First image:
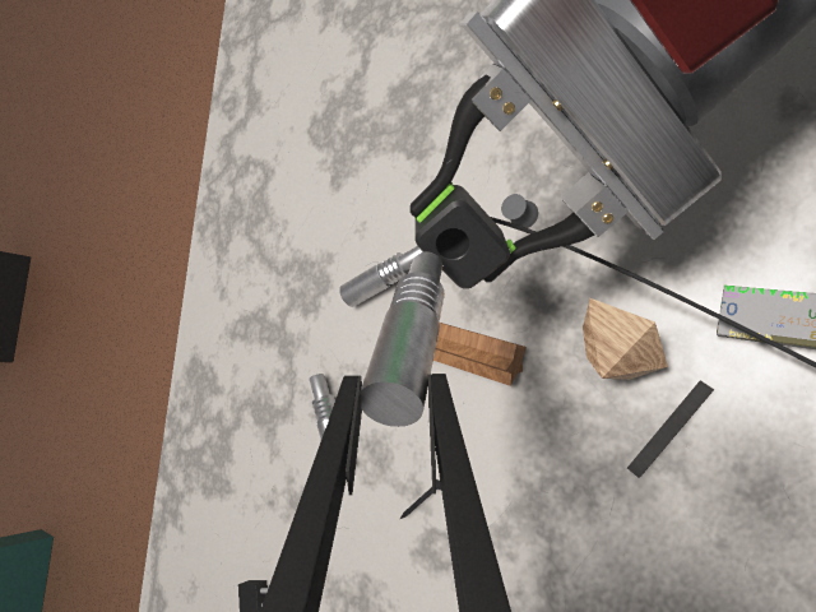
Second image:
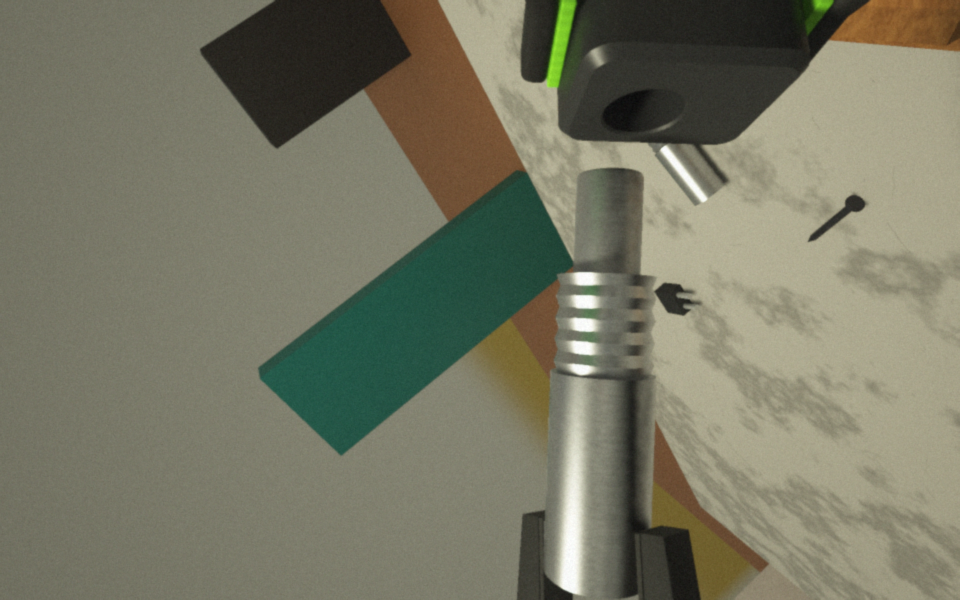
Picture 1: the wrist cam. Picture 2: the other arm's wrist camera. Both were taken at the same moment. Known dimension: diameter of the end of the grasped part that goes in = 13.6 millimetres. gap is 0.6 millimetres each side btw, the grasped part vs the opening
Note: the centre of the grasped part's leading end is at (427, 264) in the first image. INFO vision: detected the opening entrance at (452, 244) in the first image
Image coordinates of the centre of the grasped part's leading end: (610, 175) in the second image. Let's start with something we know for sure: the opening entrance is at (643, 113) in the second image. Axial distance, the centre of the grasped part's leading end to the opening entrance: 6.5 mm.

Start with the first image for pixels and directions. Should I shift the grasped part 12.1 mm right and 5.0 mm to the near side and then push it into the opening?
Not yet. Swing the grasped part's tail end 11° right and 6° to the near side, pivoting on its tip. Then make that move, and guide it straight in.
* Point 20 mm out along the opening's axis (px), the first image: (456, 264)
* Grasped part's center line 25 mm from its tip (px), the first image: (418, 298)
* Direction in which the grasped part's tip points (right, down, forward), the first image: [0.17, -0.62, 0.77]
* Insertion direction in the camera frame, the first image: [0.00, -0.52, 0.85]
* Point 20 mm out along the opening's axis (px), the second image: (650, 214)
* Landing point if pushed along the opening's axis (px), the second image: (608, 146)
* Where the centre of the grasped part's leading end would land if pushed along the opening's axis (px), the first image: (427, 257)
